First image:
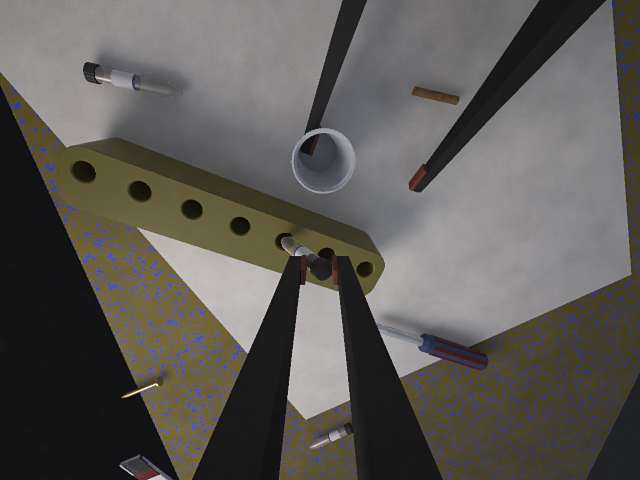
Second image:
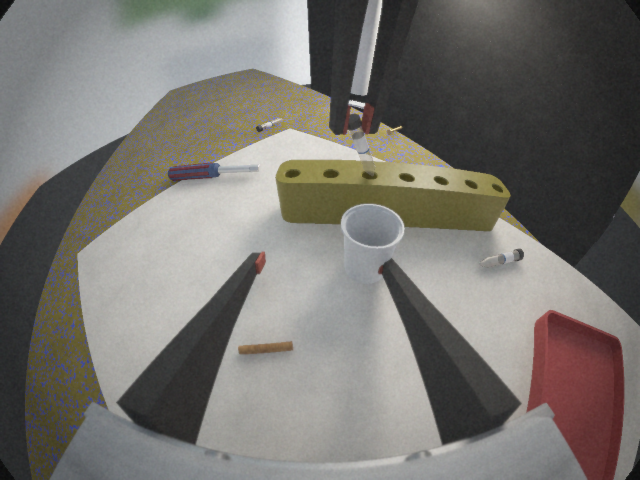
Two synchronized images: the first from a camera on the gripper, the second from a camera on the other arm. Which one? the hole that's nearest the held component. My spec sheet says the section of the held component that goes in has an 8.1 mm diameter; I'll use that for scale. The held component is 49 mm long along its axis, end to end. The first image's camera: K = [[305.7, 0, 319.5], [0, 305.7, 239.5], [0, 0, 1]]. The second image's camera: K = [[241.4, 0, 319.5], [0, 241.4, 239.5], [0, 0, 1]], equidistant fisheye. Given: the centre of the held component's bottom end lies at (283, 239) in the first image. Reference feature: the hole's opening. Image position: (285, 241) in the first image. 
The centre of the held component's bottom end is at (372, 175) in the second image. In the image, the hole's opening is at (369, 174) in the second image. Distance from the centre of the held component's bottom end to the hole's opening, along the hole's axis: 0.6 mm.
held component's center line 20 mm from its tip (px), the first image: (297, 250)
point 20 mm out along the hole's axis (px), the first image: (284, 256)
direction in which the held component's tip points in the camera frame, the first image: [-0.49, -0.31, 0.82]
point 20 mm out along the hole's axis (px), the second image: (372, 149)
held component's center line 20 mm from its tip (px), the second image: (364, 154)
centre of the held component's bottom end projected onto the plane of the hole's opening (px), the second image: (372, 176)
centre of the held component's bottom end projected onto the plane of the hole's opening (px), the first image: (283, 238)

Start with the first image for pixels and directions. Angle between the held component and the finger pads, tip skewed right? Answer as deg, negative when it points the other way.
-29.3

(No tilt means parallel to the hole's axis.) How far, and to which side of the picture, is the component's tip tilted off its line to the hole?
23.6° to the left

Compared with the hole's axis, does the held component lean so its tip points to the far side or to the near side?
far side

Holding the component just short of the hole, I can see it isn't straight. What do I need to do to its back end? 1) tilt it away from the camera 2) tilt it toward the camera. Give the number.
1

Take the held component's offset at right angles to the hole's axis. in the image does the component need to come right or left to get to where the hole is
right

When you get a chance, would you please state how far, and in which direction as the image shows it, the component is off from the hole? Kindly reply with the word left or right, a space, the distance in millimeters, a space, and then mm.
left 1.1 mm

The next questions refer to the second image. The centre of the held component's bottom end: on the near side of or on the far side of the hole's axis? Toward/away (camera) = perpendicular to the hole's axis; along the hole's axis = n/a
near side

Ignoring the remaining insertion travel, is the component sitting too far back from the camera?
No.
